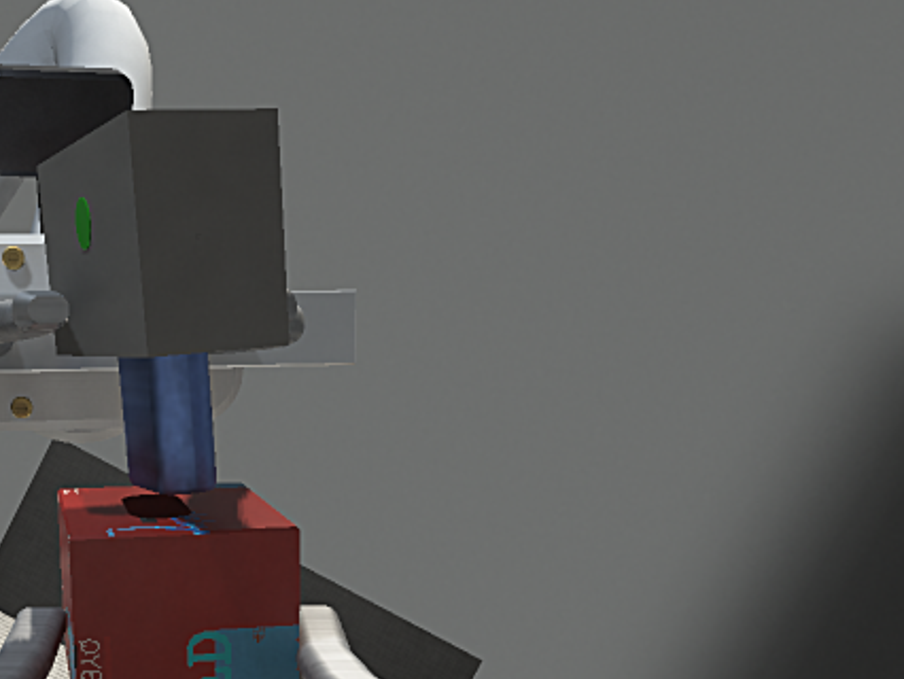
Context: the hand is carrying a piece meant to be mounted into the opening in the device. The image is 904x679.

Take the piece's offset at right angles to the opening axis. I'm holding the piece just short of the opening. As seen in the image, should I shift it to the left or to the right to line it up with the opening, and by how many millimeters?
To the left, 2.3 mm
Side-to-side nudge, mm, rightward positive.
-2.3 mm
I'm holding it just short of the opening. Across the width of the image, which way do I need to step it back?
To the left.
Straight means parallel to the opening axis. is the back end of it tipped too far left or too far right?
left
